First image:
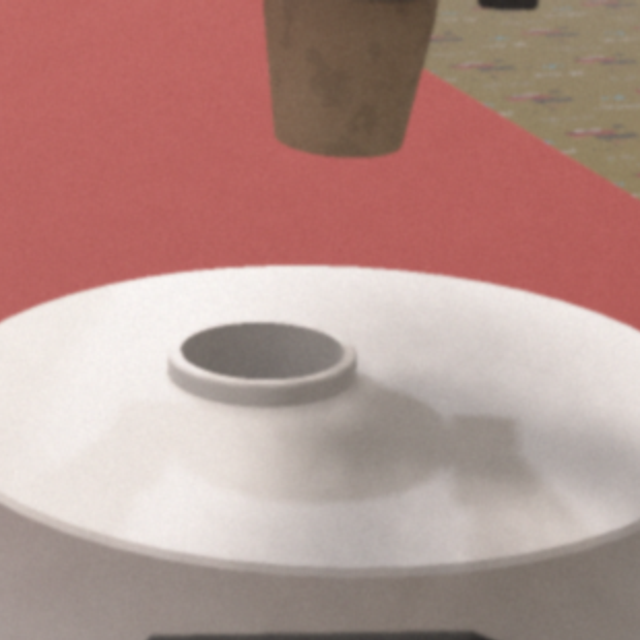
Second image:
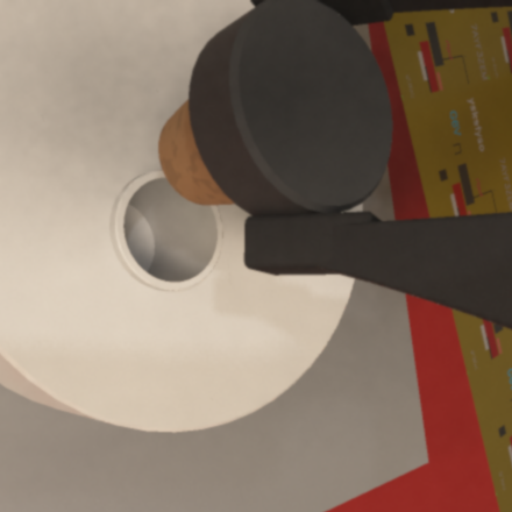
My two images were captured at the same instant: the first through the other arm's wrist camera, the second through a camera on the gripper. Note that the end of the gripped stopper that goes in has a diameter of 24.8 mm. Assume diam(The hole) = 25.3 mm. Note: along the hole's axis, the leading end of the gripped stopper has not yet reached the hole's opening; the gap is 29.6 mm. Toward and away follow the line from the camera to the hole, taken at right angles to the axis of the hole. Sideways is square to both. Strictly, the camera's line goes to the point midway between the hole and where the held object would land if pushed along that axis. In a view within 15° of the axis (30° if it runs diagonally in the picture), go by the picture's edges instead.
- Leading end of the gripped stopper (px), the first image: (338, 138)
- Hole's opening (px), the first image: (262, 350)
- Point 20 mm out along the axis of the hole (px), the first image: (264, 219)
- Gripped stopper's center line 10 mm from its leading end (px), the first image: (344, 68)
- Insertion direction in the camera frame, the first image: [-0.02, 0.83, 0.55]
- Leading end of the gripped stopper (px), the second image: (201, 157)
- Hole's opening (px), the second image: (172, 230)
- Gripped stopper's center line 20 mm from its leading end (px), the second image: (261, 130)
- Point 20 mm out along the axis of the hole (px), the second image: (216, 219)
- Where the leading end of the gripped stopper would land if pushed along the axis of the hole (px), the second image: (136, 182)
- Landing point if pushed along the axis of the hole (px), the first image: (331, 331)

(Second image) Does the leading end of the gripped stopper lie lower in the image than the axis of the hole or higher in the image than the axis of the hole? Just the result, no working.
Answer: Higher

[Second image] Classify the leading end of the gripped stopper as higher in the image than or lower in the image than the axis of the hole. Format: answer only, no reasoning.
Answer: Higher

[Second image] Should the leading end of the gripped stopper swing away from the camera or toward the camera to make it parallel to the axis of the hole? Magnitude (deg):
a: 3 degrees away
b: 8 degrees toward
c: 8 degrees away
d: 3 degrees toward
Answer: a

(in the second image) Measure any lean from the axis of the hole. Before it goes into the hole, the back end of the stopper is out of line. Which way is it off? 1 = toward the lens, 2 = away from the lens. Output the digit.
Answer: 2

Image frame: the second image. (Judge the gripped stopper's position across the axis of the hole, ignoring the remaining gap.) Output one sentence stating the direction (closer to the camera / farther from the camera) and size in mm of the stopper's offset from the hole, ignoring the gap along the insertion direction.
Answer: The stopper is 5 mm closer to the camera.

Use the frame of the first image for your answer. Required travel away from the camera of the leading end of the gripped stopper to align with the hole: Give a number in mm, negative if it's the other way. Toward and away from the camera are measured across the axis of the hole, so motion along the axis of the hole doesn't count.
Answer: -9

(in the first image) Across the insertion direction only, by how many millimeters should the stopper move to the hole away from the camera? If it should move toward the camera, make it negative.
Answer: -9 mm
